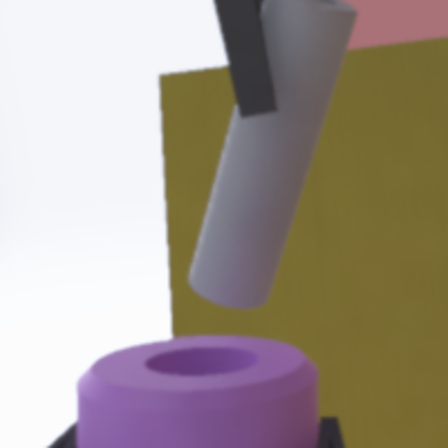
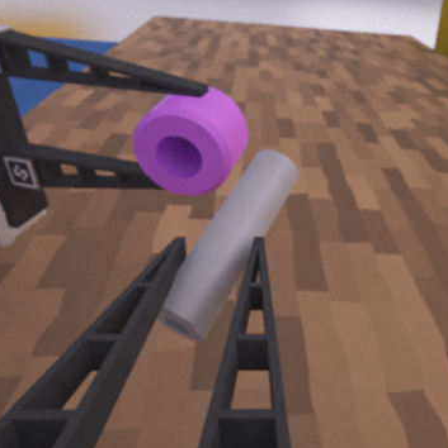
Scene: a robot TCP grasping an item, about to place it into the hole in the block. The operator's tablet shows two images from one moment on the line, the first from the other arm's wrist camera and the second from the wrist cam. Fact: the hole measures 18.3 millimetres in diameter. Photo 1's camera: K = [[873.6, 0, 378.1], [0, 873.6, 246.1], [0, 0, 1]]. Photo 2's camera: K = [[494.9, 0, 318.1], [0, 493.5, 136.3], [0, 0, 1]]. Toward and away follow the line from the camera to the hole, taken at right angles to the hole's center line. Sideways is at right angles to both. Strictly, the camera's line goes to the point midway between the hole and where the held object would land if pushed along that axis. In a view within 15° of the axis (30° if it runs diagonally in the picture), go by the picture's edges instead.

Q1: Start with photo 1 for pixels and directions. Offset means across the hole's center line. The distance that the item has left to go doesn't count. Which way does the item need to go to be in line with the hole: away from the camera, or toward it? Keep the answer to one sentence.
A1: It needs to go toward the camera.
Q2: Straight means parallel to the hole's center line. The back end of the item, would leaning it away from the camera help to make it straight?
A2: Yes
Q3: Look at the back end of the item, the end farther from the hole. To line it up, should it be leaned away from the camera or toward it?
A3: Away
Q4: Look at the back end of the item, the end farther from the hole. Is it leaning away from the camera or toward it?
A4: Toward it
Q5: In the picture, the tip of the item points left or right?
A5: left
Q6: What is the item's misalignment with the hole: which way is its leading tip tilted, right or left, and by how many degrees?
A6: Left, 15 degrees
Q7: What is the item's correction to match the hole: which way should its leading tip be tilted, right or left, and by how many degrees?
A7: Right, 15 degrees
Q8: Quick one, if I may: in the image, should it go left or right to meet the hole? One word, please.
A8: left
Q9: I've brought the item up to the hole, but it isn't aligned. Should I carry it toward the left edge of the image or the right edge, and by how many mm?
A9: The left edge, 5.0 mm
